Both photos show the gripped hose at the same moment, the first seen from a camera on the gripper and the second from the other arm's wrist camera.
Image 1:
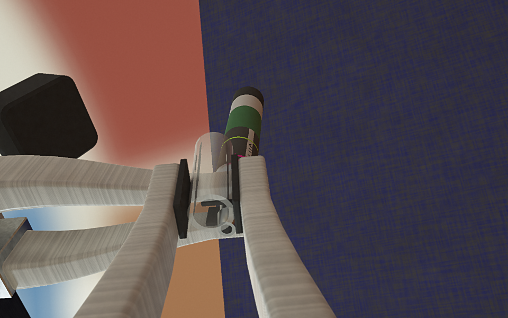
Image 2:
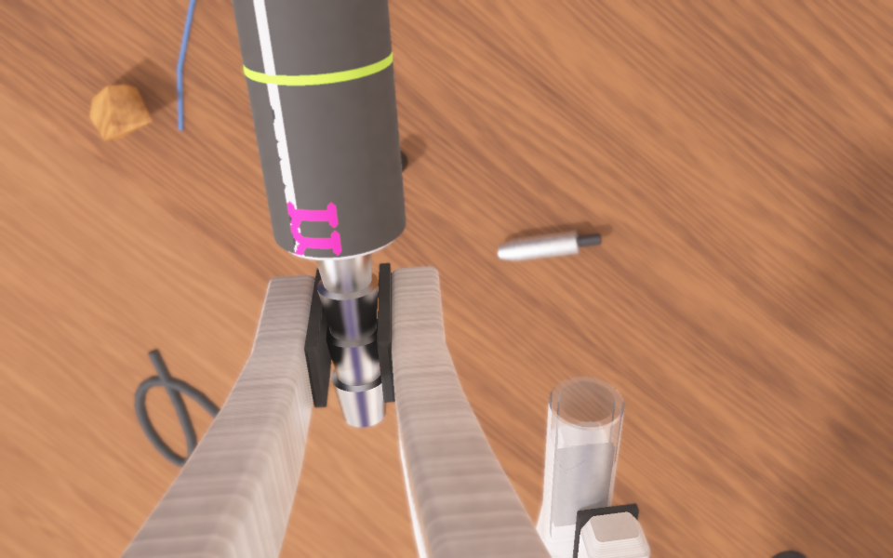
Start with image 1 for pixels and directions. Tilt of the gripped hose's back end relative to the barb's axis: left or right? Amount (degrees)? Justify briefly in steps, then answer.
Leading end at [214, 148]
20 mm back along its center line: [212, 189]
If it were straight, that would be at [202, 189]
The difference has a component of 9.2 px right
At about 4.21 px/mm, that's 9.2 / 4.21 = 2.2 mm
Its back end leans asin(2.2 / 20) = 6° that way, so its leading end points left
=> right, 6 deg
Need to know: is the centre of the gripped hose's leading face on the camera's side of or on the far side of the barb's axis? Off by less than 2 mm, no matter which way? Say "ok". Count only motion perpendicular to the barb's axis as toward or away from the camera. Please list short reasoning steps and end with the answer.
Image 1: leading end at [214, 148], barb at [226, 229]
Image 2: leading end at [586, 401], barb at [364, 413]
Let g be the gap along the axis, d the offset away from image 1's camera, and s the offset to the right in image 1
s ≈ -8.5 mm
In image 1 it looks -21.2 mm out along the axis: 0.65 g + 0.76 d + 0.03 s = -21.2
In image 2 it looks 30.6 mm across the axis (right is positive): -0.97 d - 0.23 s = 30.6
Solving: g = 2.3 mm, d = -29.5 mm
=> camera's side
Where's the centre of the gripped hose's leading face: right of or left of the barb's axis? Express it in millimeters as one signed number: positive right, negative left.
-8.5
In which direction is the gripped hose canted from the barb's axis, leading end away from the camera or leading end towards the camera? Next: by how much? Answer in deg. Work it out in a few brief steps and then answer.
If it were straight, the gripped hose would be seen about 31° from end-on
It's seen about 29° from end-on
Its back end leans 31 - 29 = 2° towards the camera, so its leading end points away from the camera
=> away, 2 deg
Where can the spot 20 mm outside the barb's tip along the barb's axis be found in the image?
[218, 275]
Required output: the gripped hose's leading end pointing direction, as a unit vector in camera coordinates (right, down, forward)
[-0.06, -0.50, 0.86]
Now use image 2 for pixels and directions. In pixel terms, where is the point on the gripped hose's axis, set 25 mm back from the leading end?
[575, 513]
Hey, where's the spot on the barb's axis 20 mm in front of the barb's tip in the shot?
[378, 519]
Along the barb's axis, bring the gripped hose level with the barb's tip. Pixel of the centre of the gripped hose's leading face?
[587, 387]
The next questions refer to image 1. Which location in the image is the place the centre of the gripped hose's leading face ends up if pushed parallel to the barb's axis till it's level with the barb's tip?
[215, 144]
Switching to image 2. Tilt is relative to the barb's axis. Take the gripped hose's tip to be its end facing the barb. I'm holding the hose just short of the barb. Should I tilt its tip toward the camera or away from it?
Away from the camera.
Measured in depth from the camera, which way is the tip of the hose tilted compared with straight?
Toward the camera
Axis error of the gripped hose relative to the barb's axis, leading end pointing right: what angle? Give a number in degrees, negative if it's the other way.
+1
